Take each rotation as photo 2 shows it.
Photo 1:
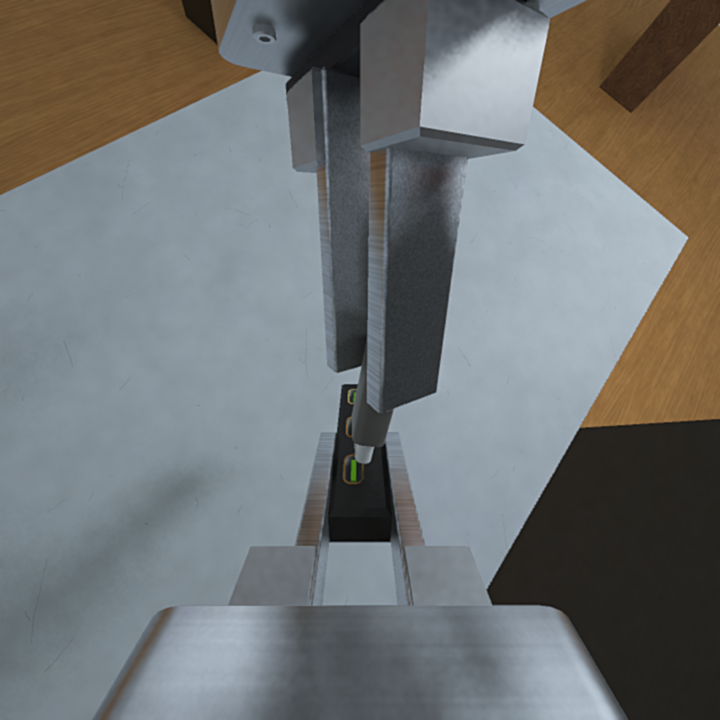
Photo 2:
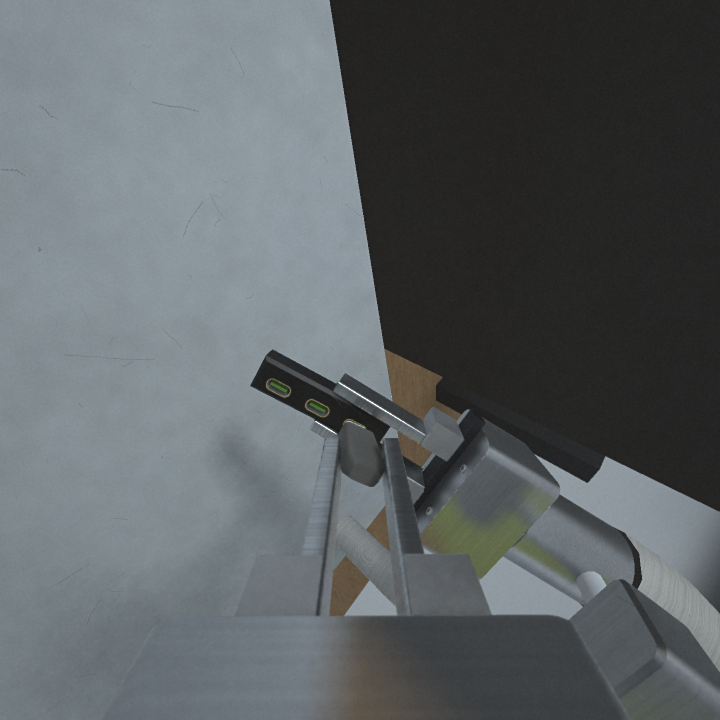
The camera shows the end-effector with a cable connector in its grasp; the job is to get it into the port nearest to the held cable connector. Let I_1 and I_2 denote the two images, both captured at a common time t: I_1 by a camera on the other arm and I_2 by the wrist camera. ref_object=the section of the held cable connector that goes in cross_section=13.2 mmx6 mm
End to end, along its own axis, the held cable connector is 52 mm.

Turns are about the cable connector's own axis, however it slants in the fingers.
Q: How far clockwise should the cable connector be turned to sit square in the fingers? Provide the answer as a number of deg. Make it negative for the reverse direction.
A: -28

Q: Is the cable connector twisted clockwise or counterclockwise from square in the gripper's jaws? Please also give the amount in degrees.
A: Clockwise, 28°
